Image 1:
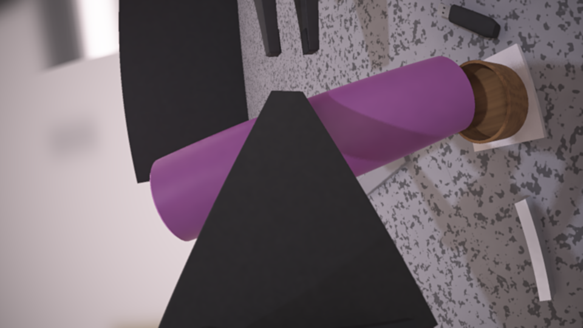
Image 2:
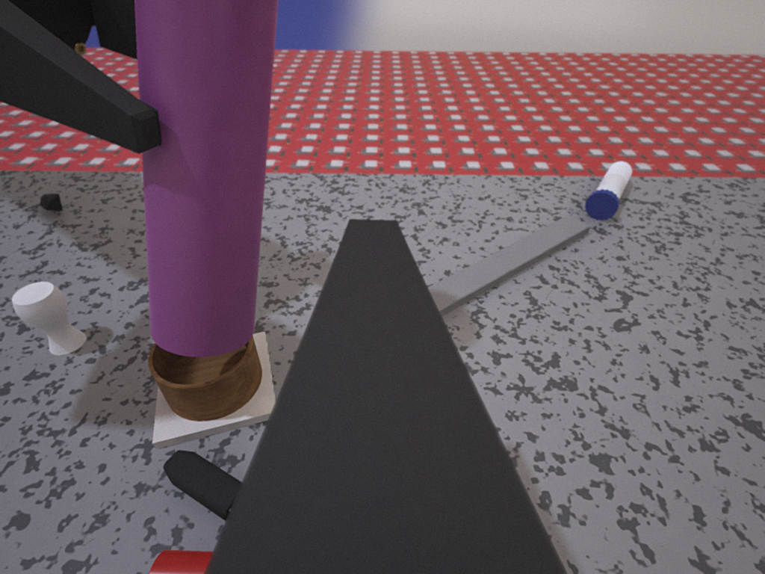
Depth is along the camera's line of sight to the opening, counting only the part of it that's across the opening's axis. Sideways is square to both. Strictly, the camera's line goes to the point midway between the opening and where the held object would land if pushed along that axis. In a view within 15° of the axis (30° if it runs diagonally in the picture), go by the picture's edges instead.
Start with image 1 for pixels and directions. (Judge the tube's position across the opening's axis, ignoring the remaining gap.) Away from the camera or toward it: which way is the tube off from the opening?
away

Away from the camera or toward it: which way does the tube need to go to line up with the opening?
toward

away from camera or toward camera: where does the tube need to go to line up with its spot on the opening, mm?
toward camera, 6.6 mm

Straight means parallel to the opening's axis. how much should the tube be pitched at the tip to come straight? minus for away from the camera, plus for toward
-11.1°

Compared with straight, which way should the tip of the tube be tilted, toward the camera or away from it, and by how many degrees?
Away from the camera, 11.1°

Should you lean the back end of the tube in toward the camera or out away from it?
toward

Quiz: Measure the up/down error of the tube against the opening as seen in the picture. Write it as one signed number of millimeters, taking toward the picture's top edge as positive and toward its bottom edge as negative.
+4.2 mm

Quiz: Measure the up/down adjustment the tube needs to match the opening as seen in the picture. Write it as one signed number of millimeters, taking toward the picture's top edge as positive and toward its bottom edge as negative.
-4.2 mm

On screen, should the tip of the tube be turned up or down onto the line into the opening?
down
